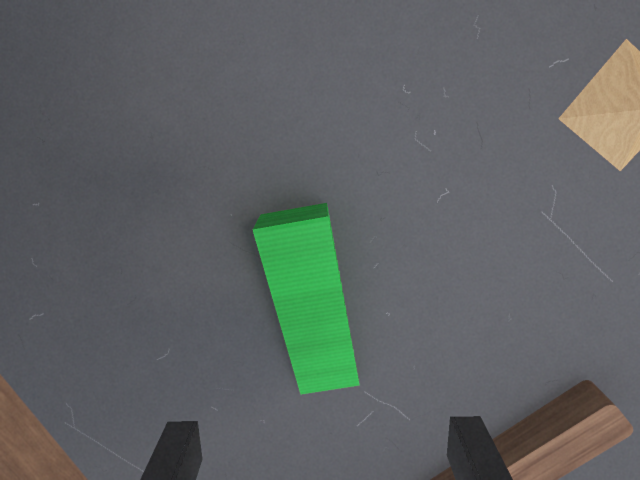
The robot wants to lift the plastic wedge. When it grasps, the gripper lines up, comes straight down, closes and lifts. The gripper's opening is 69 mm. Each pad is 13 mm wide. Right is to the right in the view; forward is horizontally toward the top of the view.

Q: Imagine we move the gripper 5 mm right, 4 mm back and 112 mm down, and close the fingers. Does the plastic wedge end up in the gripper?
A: Yes

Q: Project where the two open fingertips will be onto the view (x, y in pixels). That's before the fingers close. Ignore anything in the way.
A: (265, 288) and (396, 286)

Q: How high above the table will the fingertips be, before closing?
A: 16 mm

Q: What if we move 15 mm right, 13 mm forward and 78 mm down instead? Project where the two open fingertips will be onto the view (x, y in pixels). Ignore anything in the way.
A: (277, 284) and (434, 281)

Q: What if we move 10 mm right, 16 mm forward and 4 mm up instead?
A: (228, 401) and (494, 396)

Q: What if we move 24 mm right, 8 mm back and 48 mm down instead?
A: (295, 365) and (473, 362)

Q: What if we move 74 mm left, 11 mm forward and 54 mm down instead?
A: (43, 313) and (220, 310)

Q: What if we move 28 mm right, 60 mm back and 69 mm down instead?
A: (308, 434) and (454, 432)

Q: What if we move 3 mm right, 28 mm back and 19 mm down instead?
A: (230, 465) and (433, 461)

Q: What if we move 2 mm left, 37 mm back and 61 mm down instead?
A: (238, 405) and (396, 402)

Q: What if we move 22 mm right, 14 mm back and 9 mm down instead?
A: (283, 455) and (506, 451)
